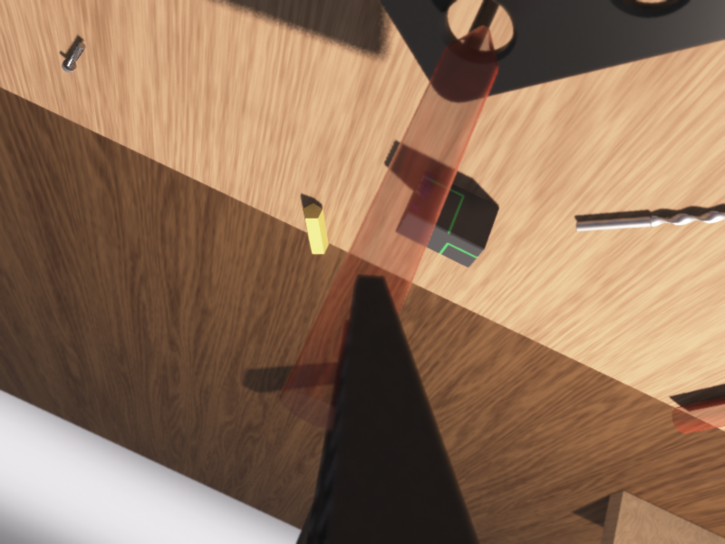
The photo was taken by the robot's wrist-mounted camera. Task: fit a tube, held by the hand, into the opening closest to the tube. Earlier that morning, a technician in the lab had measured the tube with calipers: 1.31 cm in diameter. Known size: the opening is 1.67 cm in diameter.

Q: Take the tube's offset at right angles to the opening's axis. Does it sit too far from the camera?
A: No.
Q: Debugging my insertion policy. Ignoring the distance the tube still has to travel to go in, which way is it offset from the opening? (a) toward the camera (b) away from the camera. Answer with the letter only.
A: a
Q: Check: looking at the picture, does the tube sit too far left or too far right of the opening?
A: Too far right
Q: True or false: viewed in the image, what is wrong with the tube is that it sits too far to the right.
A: True
